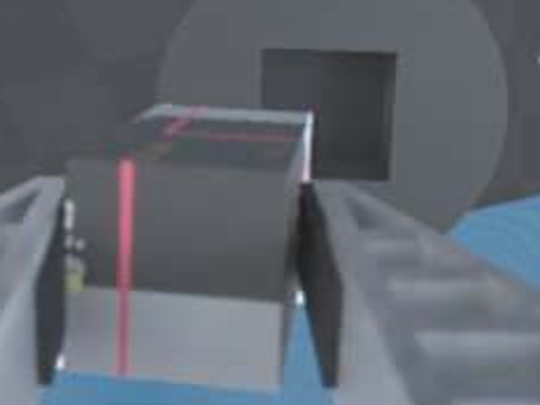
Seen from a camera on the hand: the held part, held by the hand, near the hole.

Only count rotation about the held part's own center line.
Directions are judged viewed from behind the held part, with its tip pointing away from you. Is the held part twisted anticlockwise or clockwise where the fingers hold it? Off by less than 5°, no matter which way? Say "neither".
neither
